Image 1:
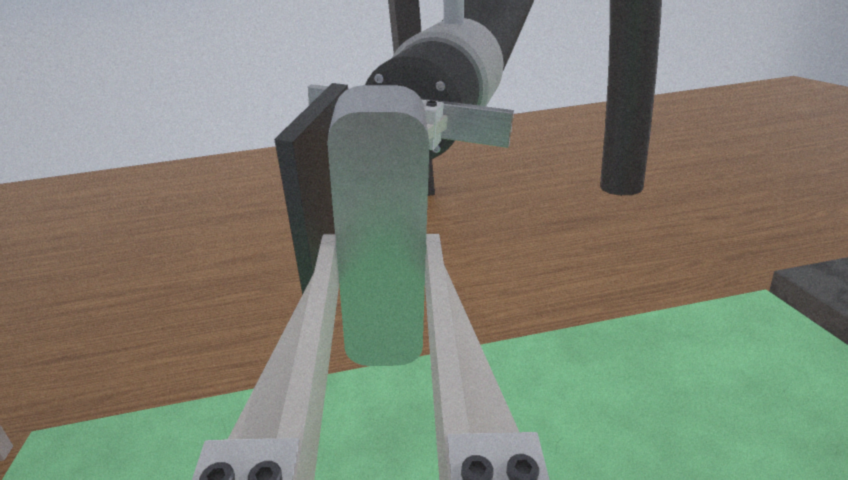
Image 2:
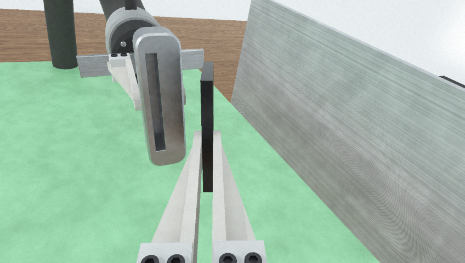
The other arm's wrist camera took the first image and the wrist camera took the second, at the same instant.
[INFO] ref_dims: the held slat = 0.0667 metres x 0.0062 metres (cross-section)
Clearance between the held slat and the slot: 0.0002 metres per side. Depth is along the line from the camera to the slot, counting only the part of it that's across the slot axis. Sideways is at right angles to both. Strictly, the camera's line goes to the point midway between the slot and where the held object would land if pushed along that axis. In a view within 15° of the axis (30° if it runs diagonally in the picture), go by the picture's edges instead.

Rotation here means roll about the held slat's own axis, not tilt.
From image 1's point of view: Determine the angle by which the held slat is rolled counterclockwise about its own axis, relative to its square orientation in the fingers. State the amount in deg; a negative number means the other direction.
0.0
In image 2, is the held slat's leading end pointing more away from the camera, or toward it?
away
